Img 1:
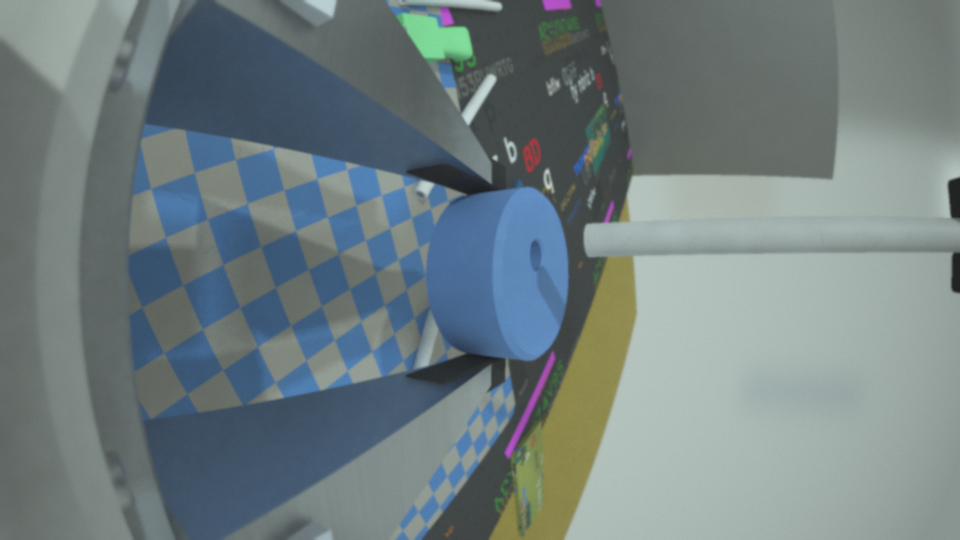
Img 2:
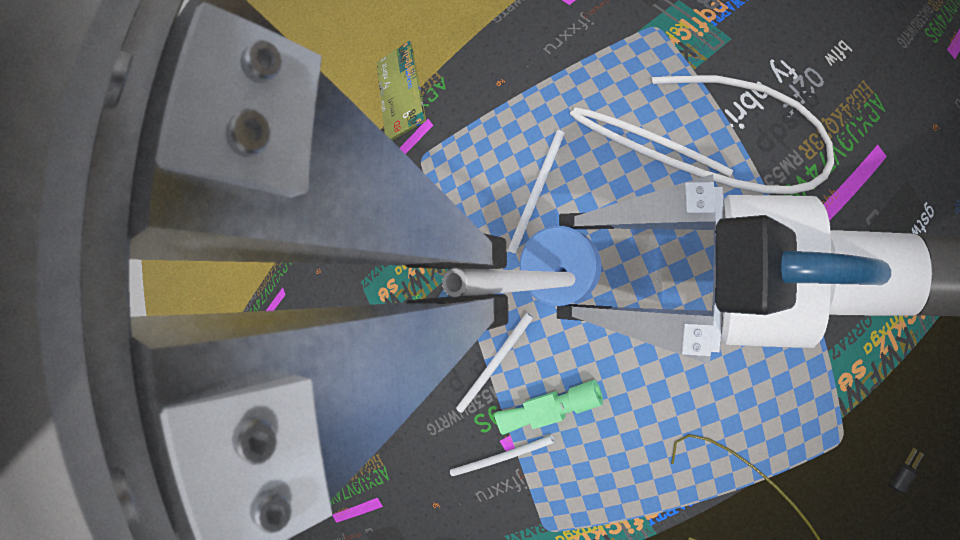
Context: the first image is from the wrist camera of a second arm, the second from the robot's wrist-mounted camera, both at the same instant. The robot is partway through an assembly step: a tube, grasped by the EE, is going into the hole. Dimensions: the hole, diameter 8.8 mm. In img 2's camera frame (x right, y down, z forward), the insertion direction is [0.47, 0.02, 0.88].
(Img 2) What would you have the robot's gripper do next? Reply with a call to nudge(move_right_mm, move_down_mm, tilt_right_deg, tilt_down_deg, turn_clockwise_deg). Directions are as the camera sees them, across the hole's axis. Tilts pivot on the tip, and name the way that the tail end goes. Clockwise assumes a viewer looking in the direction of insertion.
nudge(-10.0, -3.1, 0, 0, 0)
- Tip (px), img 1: (588, 240)
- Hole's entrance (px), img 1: (537, 255)
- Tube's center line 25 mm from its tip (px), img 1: (693, 237)
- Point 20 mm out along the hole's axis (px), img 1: (606, 253)
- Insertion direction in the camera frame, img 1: [-0.84, 0.01, 0.54]
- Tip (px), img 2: (568, 279)
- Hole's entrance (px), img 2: (560, 274)
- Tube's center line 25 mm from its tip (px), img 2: (556, 279)
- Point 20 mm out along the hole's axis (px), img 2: (550, 273)
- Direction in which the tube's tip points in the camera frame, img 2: [0.47, 0.02, 0.88]
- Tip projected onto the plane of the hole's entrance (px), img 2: (575, 279)
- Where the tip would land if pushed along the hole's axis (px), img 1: (521, 243)
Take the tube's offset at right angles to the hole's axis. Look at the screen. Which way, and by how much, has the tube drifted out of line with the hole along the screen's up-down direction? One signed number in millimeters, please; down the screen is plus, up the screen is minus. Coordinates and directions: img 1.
-3.5 mm
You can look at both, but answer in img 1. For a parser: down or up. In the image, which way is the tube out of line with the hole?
up
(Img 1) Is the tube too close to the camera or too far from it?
Too close
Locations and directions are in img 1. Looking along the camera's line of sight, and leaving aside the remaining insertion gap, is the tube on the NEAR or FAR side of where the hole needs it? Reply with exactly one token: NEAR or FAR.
NEAR
